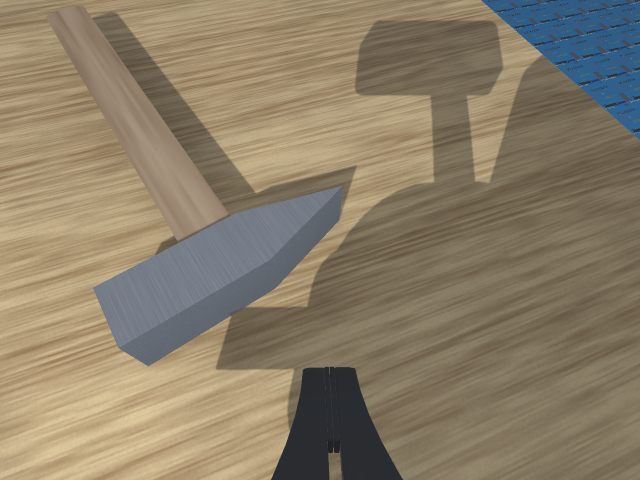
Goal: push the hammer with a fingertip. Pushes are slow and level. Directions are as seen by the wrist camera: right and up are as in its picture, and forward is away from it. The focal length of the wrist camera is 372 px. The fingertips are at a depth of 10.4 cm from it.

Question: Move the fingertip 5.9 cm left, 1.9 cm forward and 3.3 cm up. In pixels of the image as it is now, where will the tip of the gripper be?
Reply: [148, 252]

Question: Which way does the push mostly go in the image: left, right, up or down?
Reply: left

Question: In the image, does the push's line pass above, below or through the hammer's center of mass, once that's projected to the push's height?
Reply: Below it

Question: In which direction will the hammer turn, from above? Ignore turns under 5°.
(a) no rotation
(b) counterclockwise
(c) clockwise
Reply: c
